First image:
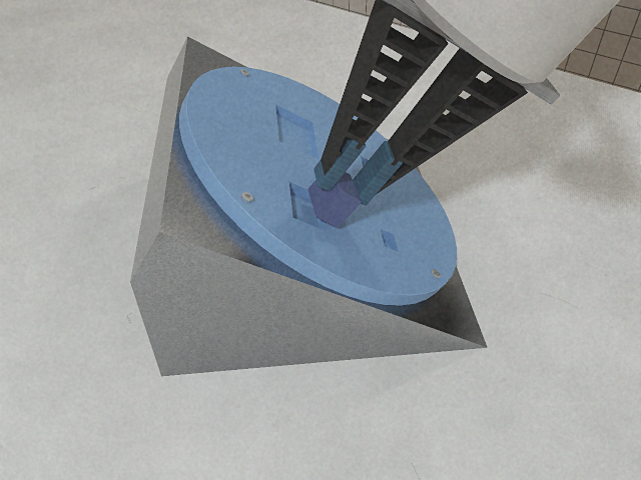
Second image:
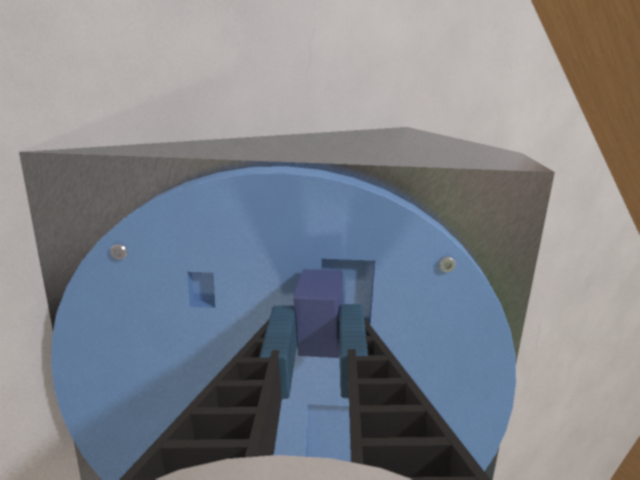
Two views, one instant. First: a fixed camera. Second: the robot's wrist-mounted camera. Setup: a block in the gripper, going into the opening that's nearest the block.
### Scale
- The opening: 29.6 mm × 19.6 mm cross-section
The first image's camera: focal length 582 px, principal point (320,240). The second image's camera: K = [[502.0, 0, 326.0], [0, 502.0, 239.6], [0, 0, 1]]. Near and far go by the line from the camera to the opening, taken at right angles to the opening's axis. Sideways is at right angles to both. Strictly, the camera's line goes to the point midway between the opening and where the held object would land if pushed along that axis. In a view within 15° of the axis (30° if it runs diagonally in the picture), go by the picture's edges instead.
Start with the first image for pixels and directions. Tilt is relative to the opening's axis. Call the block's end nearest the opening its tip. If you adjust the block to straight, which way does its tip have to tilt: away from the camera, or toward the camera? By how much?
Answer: Away from the camera, 7 degrees
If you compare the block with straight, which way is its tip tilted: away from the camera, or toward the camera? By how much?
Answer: Toward the camera, 7 degrees
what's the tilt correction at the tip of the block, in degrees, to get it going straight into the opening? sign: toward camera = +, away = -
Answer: -7°
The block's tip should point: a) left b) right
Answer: b
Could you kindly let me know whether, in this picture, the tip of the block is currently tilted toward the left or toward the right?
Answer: The tip is tilted toward the left.
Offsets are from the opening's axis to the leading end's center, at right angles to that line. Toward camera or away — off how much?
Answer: 4.2 mm away from the camera.
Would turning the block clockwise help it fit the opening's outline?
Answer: Yes.
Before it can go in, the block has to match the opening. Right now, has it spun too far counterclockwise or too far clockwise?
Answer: counterclockwise
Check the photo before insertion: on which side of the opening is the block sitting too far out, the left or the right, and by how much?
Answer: The right, 7.2 mm
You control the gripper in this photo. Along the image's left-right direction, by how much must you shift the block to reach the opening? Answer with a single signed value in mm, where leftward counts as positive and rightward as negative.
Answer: +7.2 mm
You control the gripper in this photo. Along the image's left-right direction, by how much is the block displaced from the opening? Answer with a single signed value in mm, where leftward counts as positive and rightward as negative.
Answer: -7.2 mm
